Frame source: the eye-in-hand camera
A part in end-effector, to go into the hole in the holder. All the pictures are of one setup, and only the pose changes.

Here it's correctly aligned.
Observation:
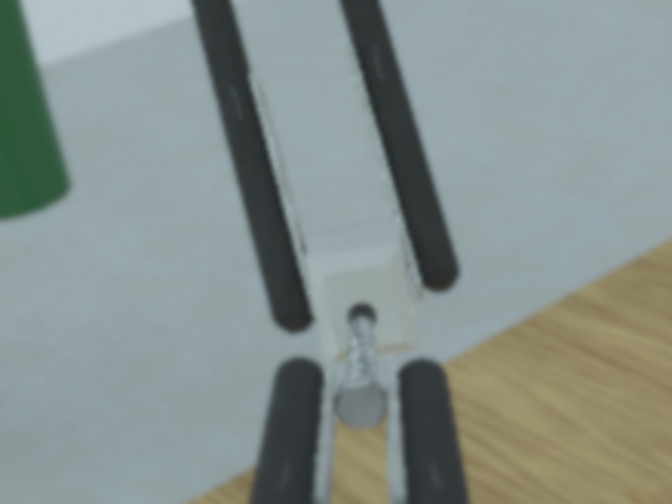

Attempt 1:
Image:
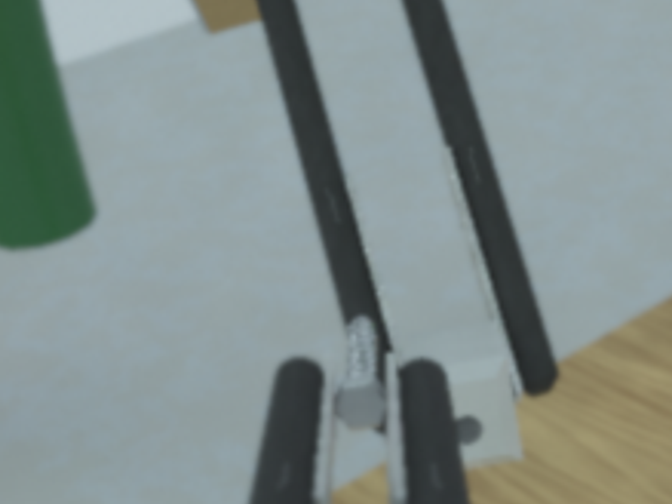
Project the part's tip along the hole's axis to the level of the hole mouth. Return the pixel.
(361, 327)

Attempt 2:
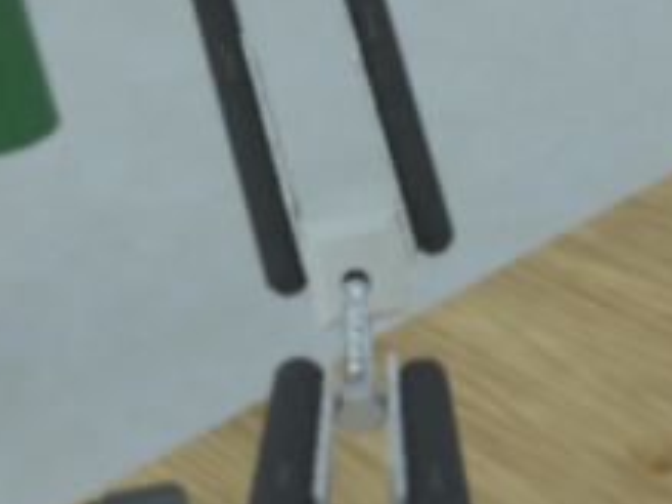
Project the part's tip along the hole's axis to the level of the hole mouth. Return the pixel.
(355, 274)

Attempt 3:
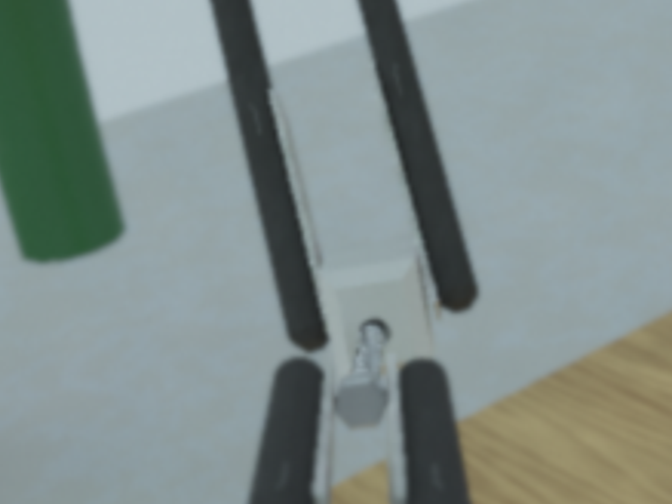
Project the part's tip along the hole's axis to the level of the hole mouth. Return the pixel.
(372, 332)

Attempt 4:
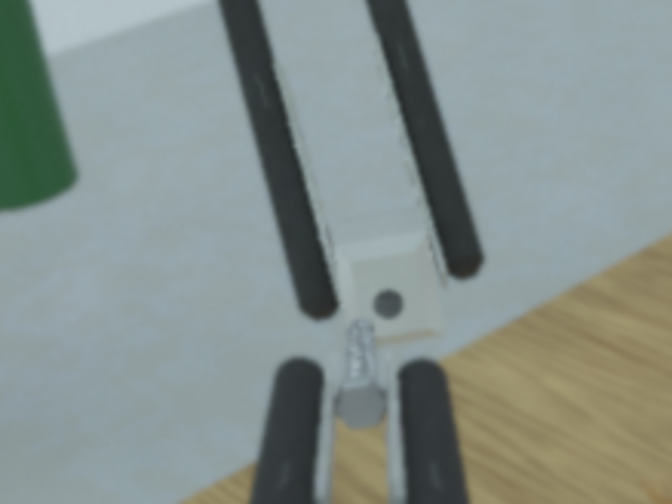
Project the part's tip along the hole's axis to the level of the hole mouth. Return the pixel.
(361, 312)

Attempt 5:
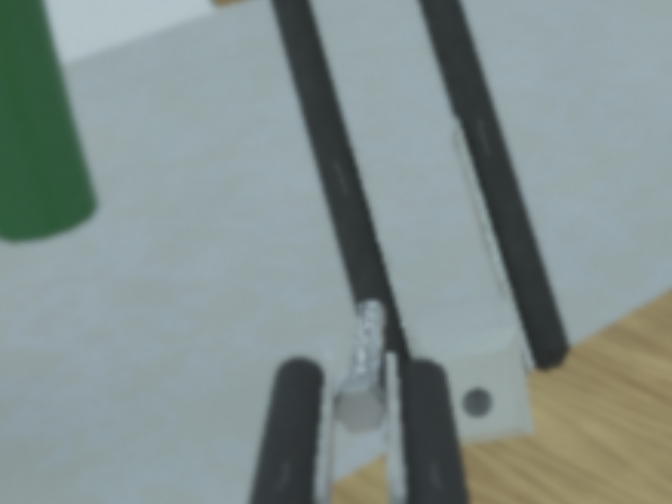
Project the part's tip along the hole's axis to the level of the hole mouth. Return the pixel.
(372, 311)

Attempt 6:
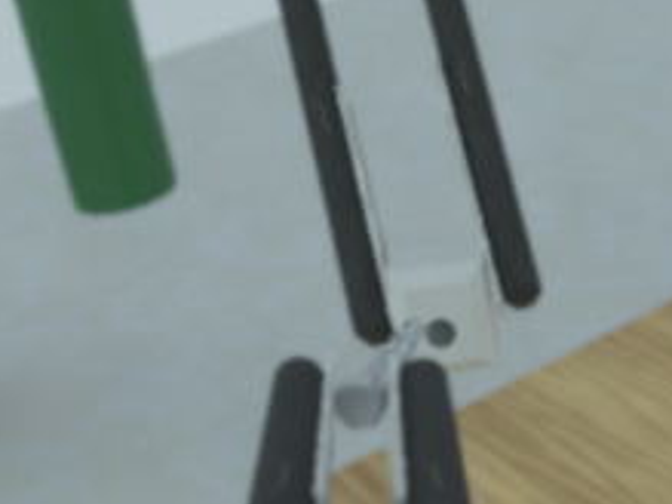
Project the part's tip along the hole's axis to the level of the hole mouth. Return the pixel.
(417, 314)

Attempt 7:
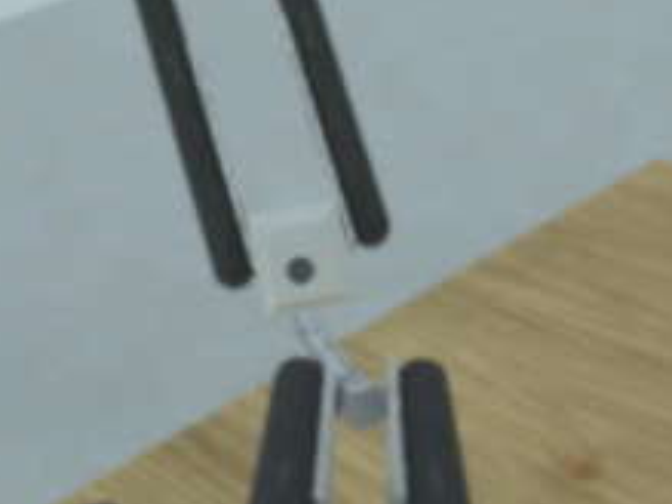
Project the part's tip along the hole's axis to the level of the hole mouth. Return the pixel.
(300, 278)
